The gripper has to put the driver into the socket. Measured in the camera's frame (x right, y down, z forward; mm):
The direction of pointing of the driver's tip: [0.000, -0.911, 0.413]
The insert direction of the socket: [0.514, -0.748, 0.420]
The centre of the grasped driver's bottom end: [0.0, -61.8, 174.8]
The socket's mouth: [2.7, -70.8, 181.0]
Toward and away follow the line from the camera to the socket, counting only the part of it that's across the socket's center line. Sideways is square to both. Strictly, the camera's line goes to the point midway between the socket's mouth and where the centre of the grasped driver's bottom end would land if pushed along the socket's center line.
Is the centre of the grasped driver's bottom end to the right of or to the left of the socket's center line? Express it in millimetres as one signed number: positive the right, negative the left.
2.3

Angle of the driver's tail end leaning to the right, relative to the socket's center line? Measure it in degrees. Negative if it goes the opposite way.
28.9

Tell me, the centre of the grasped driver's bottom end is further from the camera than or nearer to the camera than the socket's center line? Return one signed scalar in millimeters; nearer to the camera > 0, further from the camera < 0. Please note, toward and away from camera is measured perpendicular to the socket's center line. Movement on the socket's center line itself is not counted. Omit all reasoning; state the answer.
2.6
